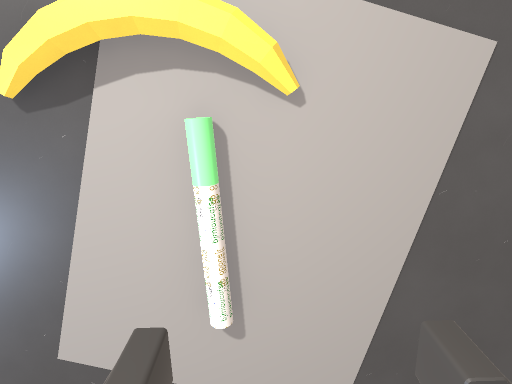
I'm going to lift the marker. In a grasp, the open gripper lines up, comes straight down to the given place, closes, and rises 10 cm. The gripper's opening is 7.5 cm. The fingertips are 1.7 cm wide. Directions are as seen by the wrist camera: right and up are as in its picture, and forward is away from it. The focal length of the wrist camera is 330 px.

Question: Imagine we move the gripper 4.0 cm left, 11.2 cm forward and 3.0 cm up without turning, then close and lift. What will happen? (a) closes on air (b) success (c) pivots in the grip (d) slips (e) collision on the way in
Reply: b

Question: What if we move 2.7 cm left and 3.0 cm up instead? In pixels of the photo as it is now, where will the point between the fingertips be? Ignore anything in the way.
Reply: [203, 252]

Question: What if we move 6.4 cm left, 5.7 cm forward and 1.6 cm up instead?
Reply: [145, 259]

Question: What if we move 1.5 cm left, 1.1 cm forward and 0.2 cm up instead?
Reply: [245, 330]

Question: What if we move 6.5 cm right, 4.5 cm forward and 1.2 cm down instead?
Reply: [430, 329]

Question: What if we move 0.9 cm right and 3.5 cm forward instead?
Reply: [306, 310]
